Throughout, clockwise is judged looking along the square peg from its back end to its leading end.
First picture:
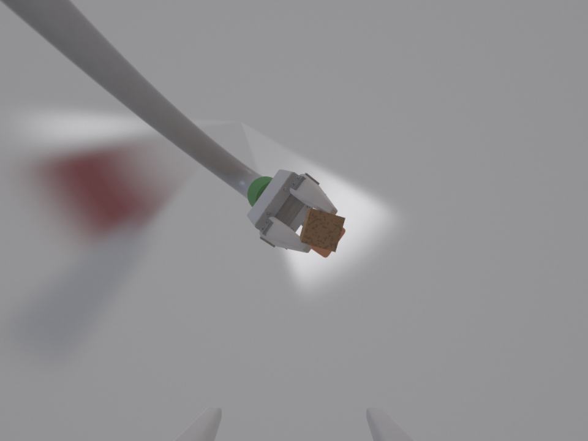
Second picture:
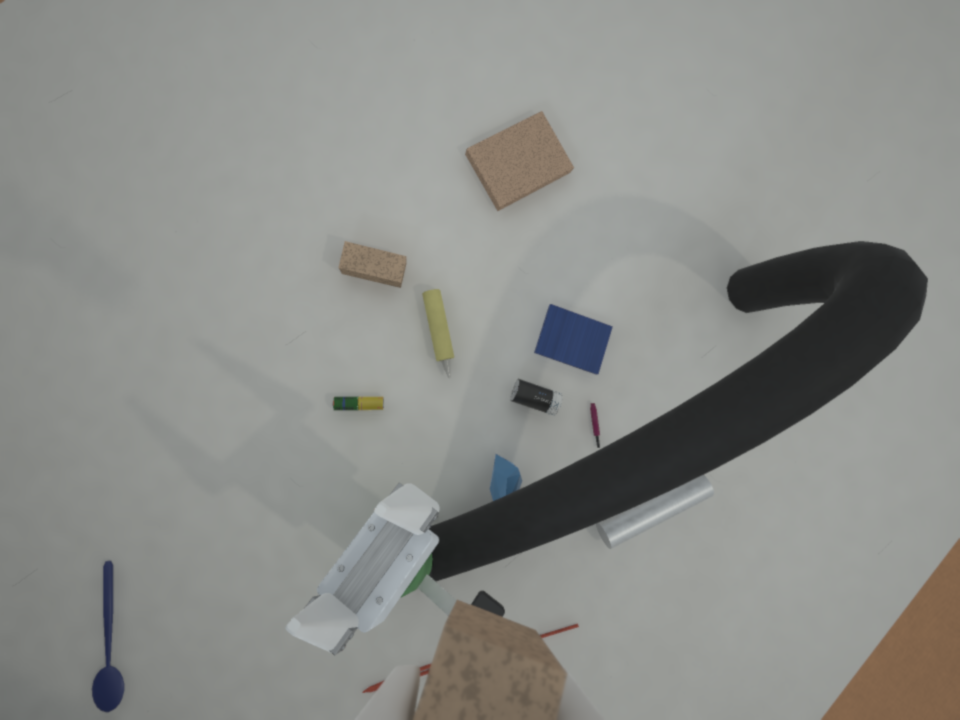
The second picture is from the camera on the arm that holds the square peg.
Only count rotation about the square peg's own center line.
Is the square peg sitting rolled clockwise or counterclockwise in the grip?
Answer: Clockwise
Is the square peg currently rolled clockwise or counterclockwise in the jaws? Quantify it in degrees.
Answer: Clockwise, 19°
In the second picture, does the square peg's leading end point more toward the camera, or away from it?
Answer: Away
